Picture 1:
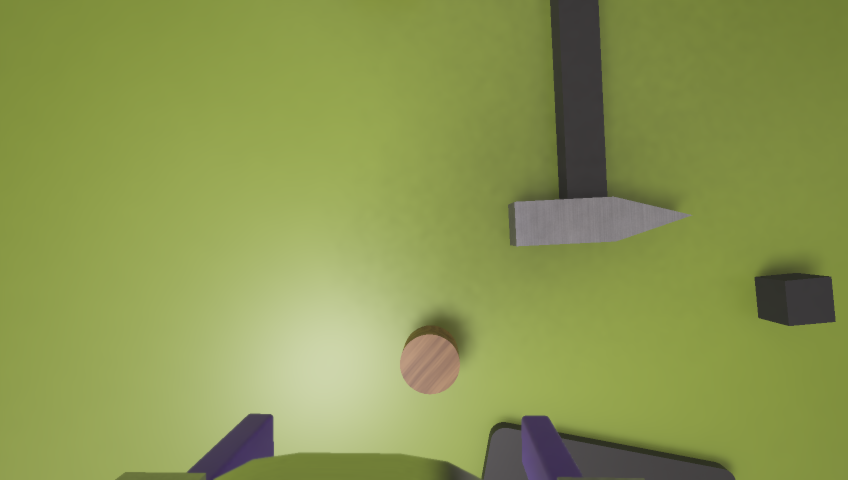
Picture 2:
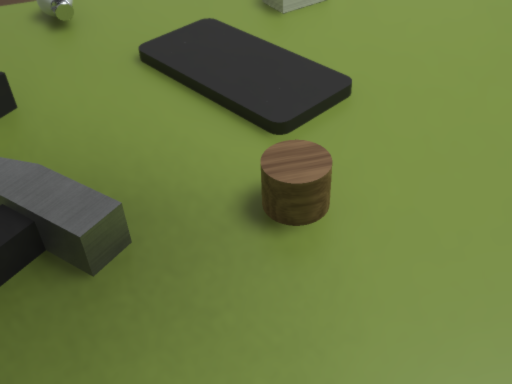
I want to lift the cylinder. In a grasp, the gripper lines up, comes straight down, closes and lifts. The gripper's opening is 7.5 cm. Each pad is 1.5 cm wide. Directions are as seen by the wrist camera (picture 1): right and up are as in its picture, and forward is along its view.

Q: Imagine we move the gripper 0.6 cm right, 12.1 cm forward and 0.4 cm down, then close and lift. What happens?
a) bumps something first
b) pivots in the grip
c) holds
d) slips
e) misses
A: c

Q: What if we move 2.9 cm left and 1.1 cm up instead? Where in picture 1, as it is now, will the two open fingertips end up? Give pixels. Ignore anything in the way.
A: (179, 401) and (423, 402)

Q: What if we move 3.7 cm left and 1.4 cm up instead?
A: (153, 390) and (397, 391)
